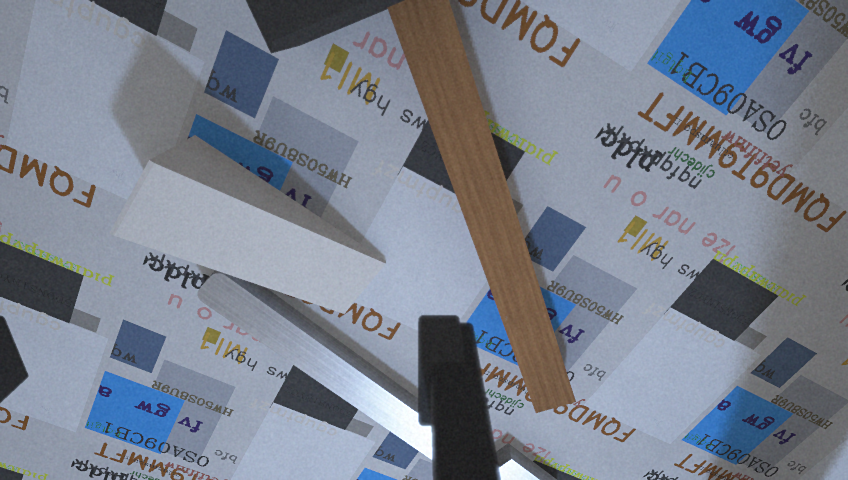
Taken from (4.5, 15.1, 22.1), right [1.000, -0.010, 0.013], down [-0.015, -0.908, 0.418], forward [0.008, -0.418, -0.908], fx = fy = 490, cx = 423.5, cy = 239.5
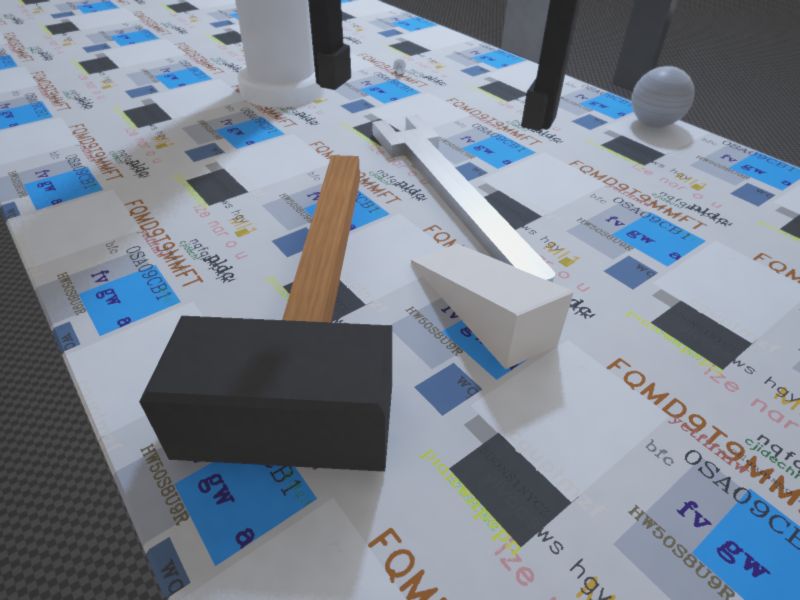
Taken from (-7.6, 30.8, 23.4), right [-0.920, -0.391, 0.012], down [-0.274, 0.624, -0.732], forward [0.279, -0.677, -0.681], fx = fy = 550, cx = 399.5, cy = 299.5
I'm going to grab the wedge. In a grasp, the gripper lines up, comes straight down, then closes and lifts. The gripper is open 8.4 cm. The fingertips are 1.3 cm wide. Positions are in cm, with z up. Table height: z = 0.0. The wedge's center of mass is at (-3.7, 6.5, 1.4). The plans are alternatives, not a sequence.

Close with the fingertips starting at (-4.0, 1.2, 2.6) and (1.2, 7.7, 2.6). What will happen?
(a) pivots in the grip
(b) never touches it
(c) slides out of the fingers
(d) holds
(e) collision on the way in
b

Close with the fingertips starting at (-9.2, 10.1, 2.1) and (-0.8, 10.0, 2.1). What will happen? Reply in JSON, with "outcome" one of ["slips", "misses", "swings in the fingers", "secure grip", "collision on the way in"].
{"outcome": "slips"}

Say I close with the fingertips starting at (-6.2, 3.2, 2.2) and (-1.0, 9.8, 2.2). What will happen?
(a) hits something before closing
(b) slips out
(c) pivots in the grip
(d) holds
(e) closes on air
d

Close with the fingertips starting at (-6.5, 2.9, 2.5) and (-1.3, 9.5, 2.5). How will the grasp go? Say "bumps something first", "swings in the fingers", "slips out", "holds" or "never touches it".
holds
